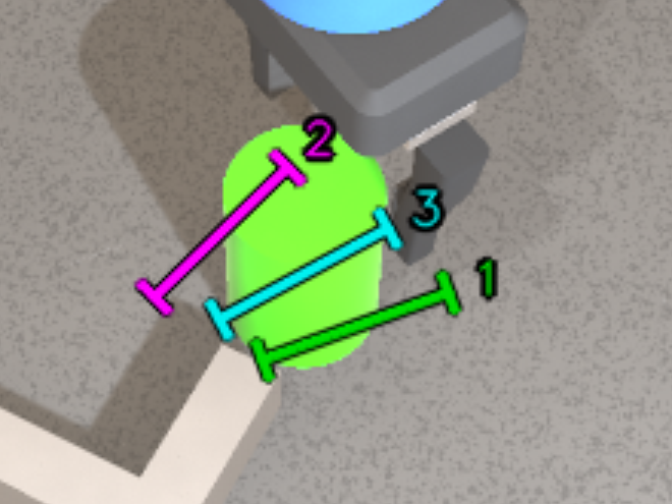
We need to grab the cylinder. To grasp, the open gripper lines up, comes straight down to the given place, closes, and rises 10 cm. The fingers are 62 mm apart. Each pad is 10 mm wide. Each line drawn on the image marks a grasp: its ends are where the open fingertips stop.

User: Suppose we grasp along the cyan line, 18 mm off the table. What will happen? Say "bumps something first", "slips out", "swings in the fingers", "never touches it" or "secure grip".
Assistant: secure grip
